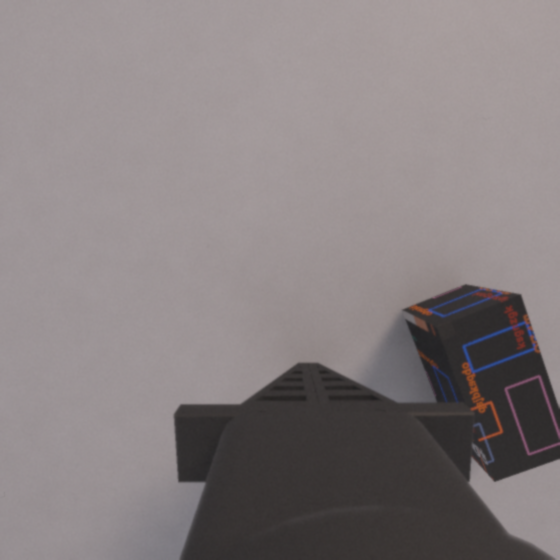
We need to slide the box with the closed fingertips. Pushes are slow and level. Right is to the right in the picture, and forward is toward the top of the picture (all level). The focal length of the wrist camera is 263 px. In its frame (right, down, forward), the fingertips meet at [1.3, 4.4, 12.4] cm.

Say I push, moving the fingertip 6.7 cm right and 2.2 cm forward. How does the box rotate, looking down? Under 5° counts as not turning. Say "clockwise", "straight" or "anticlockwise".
clockwise

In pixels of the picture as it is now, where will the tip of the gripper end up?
[456, 328]

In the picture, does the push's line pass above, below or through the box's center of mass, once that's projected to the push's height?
Above it
